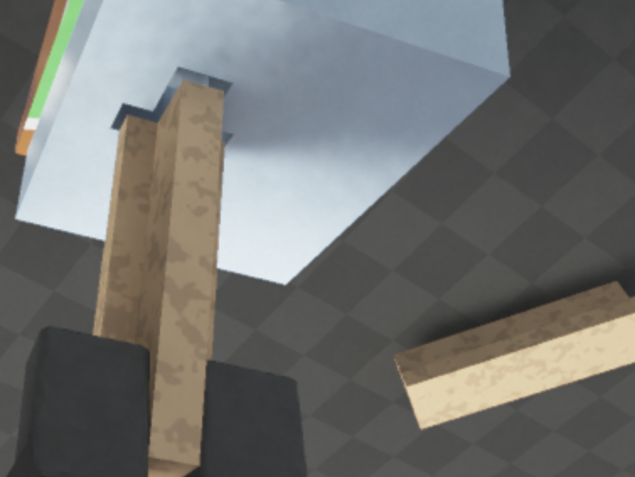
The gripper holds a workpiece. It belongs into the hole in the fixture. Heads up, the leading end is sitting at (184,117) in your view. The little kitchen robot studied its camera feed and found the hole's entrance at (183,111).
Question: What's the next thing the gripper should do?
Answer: It's lined up and straight, so push it straight in.
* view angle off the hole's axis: 52°
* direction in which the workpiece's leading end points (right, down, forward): [0.08, -0.90, 0.43]
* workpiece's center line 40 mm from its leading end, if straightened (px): (155,436)
